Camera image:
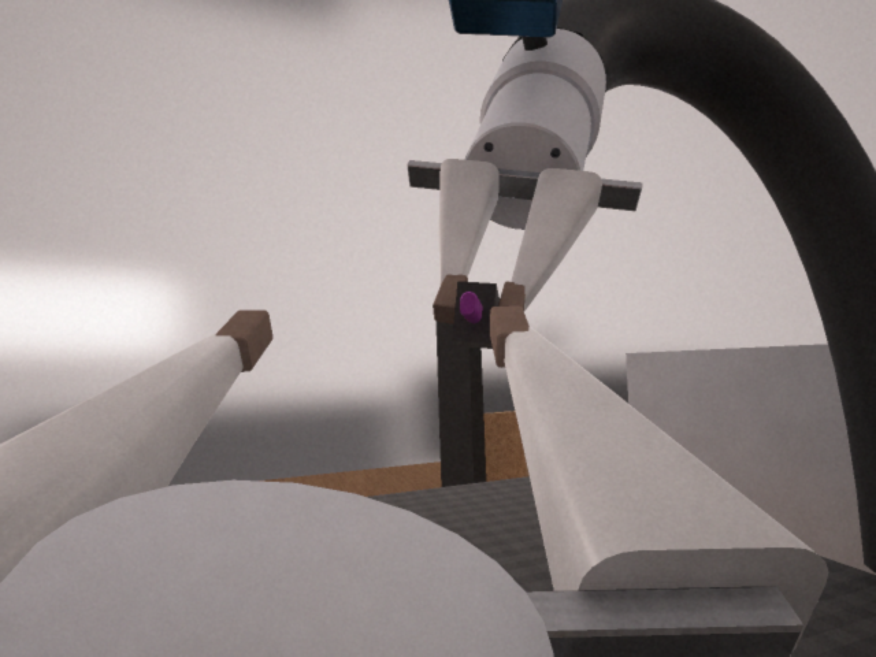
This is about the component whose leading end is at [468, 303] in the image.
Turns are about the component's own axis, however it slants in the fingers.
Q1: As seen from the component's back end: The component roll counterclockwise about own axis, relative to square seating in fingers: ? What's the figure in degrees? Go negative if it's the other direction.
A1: -5
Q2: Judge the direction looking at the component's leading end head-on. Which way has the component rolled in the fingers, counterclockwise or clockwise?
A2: Counterclockwise
